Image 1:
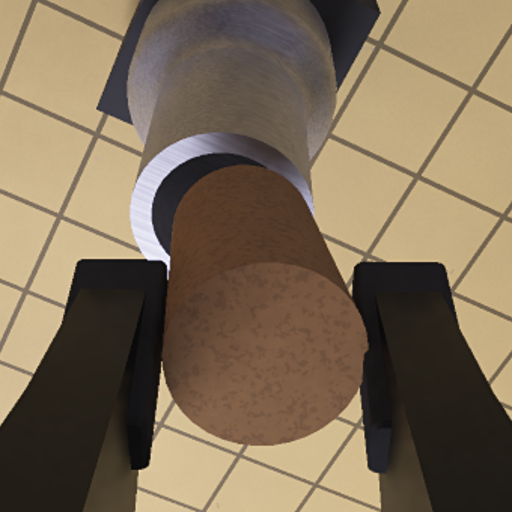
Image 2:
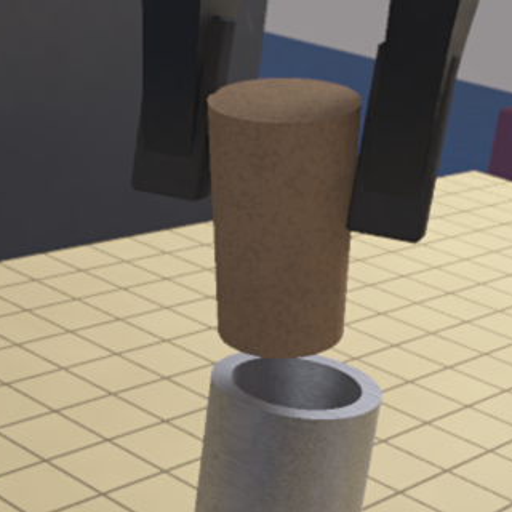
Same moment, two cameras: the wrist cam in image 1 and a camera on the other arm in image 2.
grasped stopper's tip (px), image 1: [242, 231]
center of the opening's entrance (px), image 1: [221, 217]
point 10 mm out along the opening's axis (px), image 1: [219, 254]
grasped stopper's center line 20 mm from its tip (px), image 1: [254, 298]
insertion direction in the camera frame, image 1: [0.02, -0.49, 0.87]
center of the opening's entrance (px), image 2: [296, 382]
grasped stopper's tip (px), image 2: [280, 329]
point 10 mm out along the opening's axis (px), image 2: [306, 318]
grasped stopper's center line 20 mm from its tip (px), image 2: [282, 197]
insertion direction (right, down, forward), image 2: [-0.11, 0.91, 0.39]
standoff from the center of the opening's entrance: 8 mm
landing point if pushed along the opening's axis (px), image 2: [272, 383]
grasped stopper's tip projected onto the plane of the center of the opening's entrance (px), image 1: [243, 202]
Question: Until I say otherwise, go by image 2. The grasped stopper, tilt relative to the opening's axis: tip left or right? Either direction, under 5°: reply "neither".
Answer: right
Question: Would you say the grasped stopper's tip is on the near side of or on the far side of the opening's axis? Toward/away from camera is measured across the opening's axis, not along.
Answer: near side
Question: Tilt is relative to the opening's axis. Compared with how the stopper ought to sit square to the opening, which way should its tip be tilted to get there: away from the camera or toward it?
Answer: Toward it
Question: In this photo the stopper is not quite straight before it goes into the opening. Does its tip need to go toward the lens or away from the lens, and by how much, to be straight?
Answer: Toward the lens, 6°
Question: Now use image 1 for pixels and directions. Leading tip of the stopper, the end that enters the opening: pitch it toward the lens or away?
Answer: Toward the lens
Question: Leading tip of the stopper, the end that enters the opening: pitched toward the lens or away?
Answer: Away
